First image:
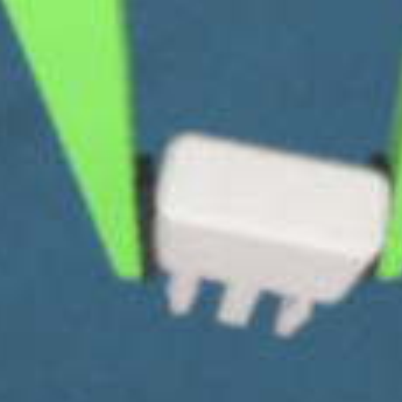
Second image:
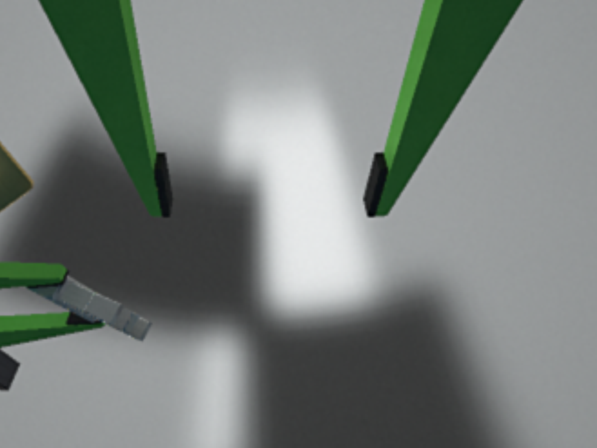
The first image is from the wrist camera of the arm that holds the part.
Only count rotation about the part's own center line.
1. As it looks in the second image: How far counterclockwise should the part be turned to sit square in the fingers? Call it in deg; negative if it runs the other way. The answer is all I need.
-11
